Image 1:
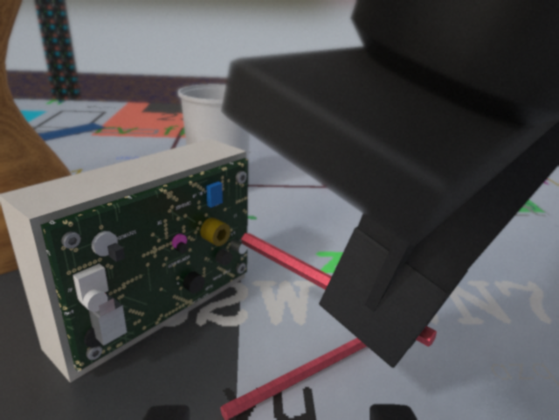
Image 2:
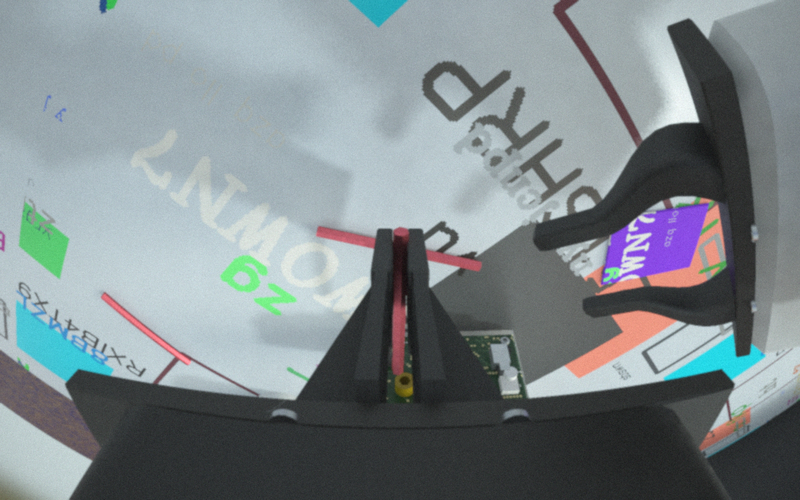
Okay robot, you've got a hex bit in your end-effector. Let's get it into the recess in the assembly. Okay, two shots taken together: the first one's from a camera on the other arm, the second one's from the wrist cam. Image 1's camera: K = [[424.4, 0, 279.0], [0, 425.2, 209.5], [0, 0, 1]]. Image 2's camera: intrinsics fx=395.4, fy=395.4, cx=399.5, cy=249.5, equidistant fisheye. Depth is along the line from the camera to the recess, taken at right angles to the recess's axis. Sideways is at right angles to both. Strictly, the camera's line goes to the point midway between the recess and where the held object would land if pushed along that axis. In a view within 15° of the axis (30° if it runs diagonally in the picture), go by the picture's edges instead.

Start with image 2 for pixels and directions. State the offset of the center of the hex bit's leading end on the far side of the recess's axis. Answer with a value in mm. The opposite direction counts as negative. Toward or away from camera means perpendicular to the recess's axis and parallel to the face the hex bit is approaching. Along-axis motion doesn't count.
-1.1
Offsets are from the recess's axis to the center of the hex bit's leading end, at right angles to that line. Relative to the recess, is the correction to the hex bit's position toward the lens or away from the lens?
Away from the lens
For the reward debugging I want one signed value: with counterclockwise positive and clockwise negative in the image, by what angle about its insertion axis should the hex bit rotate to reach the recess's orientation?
18.1°
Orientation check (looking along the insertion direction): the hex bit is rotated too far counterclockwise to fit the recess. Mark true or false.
False
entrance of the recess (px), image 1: (221, 234)
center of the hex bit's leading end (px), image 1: (245, 238)
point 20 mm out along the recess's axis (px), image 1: (262, 256)
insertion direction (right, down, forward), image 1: [-0.76, -0.32, 0.57]
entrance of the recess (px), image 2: (404, 380)
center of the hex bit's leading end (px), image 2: (397, 371)
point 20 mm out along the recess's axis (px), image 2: (405, 353)
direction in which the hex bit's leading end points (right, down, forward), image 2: [-0.02, 0.79, 0.62]
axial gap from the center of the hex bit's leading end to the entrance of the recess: 9.1 mm
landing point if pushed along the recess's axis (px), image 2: (397, 382)
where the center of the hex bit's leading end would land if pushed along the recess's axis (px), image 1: (227, 229)
